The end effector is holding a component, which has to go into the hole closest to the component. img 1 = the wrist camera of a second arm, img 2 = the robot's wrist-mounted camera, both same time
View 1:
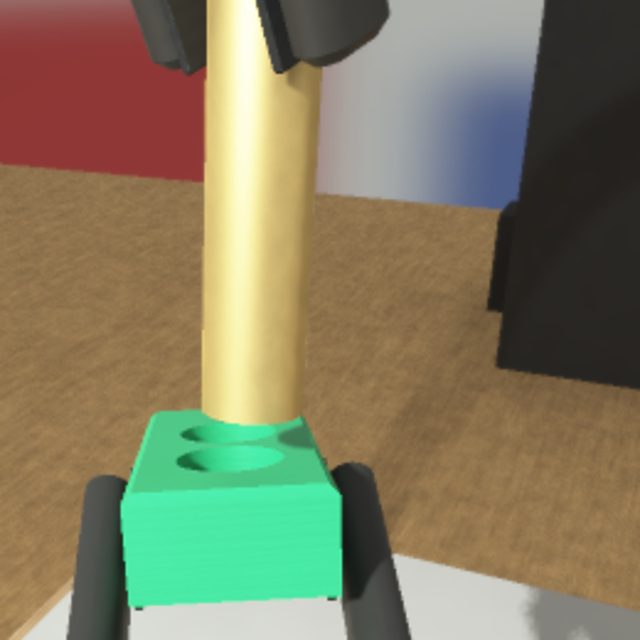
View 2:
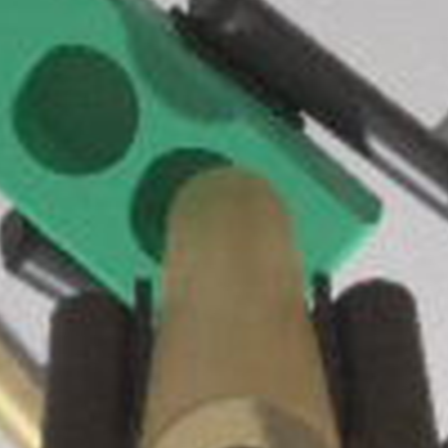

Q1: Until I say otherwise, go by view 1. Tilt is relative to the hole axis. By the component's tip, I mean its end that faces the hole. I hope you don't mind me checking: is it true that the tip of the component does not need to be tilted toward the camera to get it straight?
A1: No
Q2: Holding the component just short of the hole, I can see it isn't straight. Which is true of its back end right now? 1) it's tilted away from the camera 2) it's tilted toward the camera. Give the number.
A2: 2
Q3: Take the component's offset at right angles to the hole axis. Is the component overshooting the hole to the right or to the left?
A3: right
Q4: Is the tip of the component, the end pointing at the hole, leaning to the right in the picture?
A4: No
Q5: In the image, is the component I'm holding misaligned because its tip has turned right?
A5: No
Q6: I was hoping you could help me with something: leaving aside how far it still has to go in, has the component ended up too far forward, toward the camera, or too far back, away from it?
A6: forward
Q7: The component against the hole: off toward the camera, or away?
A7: toward the camera
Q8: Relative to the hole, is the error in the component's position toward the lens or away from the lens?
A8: Toward the lens
